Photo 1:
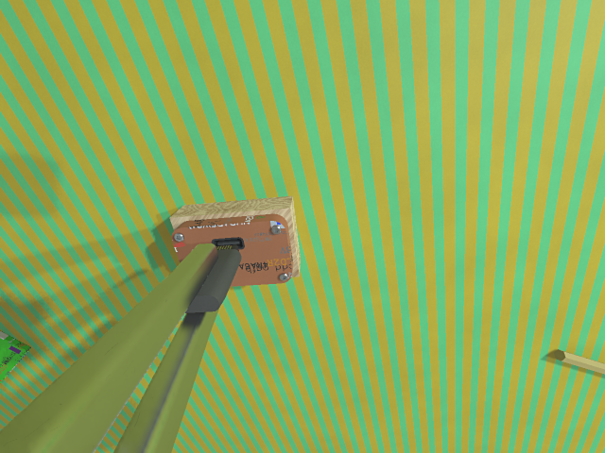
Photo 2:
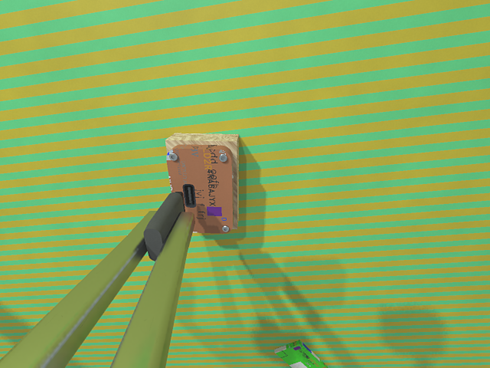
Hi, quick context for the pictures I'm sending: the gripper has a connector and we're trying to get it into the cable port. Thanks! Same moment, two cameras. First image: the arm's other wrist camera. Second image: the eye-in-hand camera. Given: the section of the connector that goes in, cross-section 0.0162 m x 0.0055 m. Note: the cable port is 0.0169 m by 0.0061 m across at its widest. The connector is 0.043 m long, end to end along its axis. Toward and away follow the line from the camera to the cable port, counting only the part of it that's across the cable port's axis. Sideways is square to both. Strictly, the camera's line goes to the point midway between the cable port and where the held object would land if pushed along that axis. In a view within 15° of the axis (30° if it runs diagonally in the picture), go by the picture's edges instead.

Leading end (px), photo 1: (224, 249)
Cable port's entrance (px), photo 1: (228, 244)
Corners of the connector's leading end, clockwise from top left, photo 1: (208, 246), (237, 244), (239, 253), (211, 255)
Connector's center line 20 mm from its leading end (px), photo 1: (212, 271)
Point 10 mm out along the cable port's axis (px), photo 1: (223, 253)
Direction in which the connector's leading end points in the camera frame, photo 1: [0.04, -0.45, 0.89]
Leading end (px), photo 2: (180, 202)
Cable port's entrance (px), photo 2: (189, 196)
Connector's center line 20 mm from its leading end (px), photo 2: (170, 219)
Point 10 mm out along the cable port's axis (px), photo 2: (185, 203)
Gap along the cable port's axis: 11.6 mm
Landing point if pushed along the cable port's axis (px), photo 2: (185, 193)
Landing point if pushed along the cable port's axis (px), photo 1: (230, 239)
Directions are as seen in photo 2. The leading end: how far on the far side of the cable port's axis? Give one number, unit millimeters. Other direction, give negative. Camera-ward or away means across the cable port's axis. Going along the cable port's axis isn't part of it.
0.0
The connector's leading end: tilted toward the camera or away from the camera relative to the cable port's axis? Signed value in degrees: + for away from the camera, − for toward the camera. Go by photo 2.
0
